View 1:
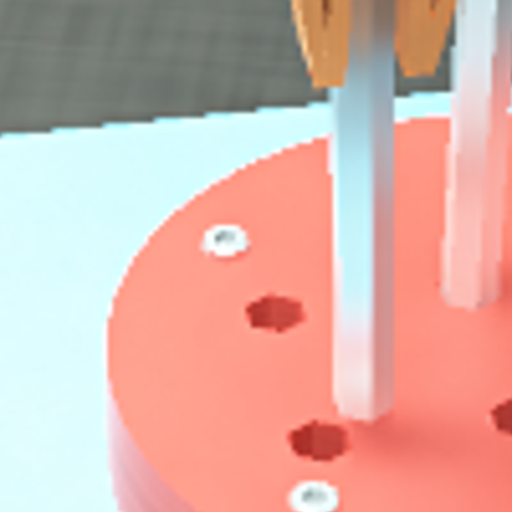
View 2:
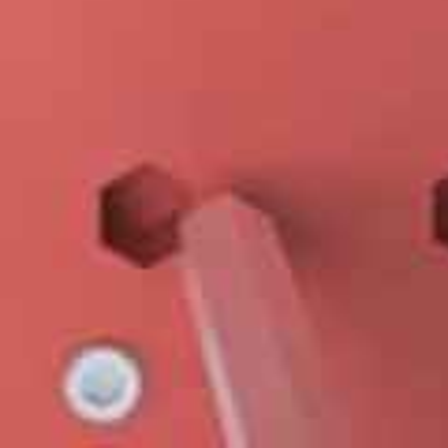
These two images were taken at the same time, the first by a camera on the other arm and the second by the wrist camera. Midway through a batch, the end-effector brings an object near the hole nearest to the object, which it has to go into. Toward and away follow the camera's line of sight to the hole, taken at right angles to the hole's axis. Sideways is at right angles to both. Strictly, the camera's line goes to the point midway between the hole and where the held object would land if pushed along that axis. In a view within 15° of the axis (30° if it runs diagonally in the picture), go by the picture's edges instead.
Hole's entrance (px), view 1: (320, 441)
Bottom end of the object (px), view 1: (363, 404)
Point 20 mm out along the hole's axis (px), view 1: (325, 264)
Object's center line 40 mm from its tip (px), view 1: (362, 45)
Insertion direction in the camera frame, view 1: [-0.03, 0.78, 0.63]
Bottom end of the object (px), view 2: (224, 240)
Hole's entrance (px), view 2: (146, 215)
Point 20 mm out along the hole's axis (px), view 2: (196, 327)
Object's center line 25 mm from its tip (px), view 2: (282, 418)
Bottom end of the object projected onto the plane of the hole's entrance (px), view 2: (214, 220)
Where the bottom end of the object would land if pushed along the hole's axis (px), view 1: (362, 438)
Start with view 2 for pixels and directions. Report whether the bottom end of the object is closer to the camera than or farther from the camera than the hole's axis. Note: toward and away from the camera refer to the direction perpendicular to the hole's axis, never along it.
Farther
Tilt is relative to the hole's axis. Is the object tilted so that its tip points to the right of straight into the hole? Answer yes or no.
yes
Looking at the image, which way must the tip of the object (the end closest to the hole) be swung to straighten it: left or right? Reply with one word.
left
